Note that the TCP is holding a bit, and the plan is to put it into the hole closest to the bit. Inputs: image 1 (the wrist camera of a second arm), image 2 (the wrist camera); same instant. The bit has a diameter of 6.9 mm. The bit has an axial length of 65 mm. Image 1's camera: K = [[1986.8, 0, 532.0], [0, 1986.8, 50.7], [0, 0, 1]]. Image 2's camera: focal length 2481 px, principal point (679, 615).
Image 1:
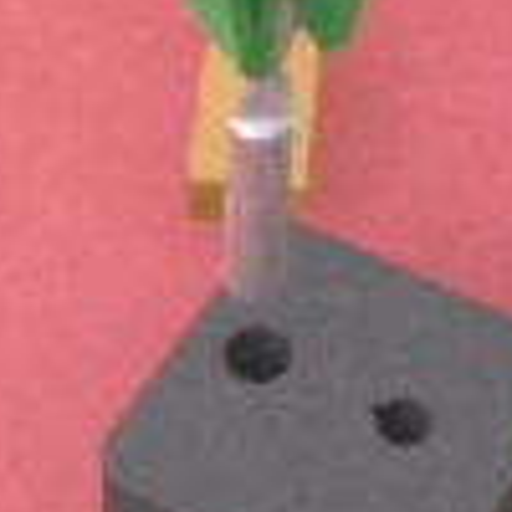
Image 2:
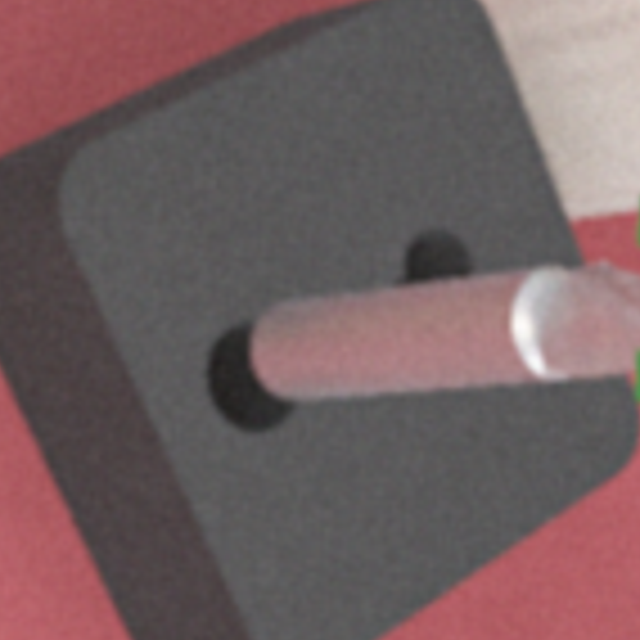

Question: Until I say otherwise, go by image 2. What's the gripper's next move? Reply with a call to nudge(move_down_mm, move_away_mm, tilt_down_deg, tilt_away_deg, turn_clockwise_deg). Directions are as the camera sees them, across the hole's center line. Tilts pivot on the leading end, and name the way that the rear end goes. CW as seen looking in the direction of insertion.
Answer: nudge(1.6, 3.2, 0, -1, 0)
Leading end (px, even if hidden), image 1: (253, 282)
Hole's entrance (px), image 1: (258, 354)
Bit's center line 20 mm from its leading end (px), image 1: (259, 169)
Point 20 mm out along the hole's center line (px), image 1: (262, 247)
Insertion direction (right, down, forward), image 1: [-0.12, 0.70, 0.70]
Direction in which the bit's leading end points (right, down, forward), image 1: [-0.13, 0.69, 0.71]
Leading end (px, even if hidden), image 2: (286, 351)
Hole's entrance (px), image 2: (254, 377)
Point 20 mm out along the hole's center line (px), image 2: (418, 363)
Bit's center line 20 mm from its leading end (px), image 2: (466, 332)
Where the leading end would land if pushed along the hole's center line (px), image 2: (215, 358)
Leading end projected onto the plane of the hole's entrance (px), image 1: (251, 329)
